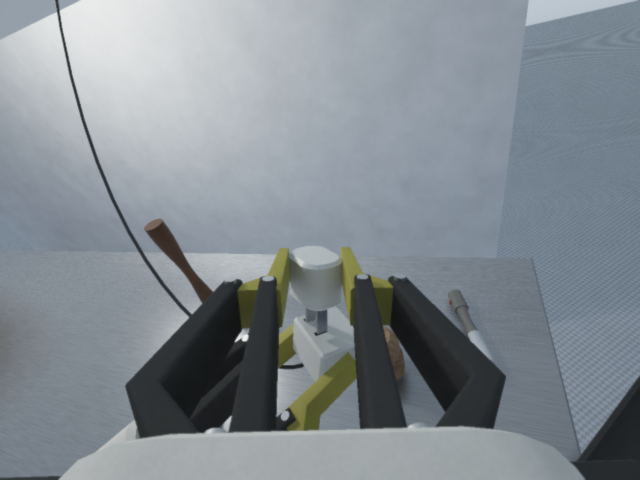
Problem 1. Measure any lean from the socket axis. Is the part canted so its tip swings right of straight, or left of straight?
Right
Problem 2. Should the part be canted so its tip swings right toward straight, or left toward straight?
Left
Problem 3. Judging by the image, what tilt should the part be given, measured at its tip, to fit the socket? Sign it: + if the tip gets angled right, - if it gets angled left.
-5°
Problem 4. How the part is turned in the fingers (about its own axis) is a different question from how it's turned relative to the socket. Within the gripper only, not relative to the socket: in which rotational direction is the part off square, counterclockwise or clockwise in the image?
Counterclockwise
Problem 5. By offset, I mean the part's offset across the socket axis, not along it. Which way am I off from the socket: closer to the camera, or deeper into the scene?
Closer to the camera.
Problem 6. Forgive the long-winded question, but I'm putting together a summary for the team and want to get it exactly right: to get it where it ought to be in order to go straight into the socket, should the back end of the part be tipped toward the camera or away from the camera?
Toward
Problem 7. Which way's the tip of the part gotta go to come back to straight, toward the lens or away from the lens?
Away
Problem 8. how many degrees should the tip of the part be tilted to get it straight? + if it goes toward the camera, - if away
-8°
